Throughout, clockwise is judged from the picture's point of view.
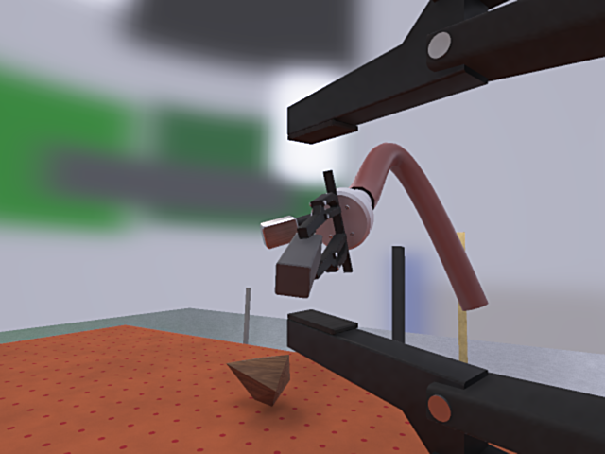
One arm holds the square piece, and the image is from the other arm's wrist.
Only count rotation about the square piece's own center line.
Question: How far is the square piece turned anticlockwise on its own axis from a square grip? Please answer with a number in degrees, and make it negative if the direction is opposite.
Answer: -16

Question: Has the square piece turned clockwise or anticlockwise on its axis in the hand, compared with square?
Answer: clockwise
